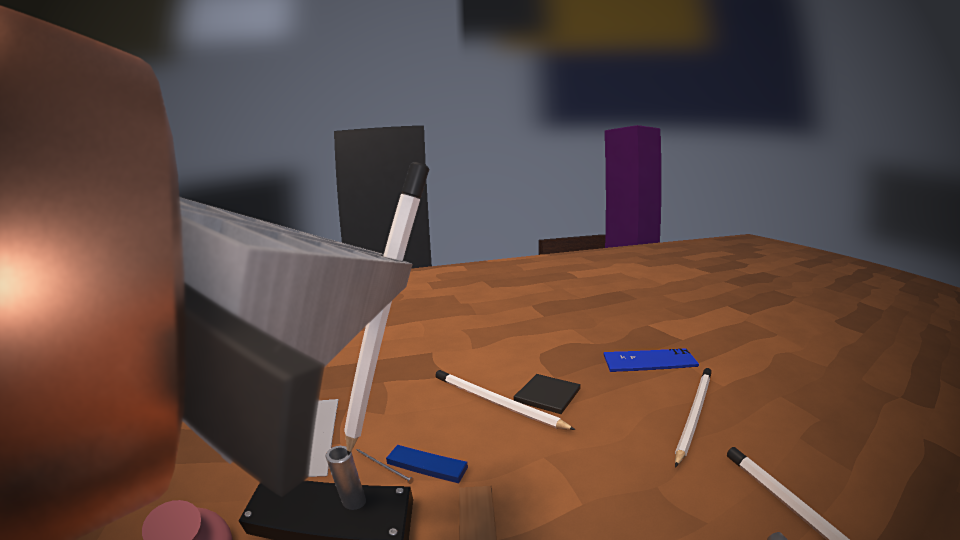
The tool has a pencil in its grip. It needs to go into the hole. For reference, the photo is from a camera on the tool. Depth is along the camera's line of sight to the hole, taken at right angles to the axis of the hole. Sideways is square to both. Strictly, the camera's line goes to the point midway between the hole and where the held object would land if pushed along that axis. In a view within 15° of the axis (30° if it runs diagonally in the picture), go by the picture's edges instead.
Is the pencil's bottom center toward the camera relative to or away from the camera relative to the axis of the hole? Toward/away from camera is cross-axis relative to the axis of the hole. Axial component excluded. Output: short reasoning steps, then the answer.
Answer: Bottom at [348, 455], hole at [338, 453]
Gap along the axis ≈ 1.3 mm
Pushed straight in, it lands at [348, 456]
Its miss has a component of 5.7 px toward the camera
Scale that way ≈ 1.21 px/mm
Offset = 5.7 / 1.21 = 4.7 mm
So: Toward
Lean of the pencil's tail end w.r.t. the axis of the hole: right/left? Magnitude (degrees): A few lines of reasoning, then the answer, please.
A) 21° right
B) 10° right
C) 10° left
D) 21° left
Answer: Bottom at [348, 455]
50 mm back along its center line: [365, 370]
If it were straight, that would be at [326, 370]
The difference has a component of 38.3 px right
At about 2.15 px/mm, that's 38.3 / 2.15 = 17.8 mm
Its tail end leans asin(17.8 / 50) = 21° that way, so its bottom points left
So: A
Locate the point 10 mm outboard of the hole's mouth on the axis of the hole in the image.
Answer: [333, 439]
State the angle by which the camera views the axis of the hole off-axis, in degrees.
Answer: 51°
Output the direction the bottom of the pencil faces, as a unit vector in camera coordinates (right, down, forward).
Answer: [-0.28, 0.96, 0.08]
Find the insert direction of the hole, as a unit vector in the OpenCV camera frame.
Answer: [0.04, 0.97, 0.24]
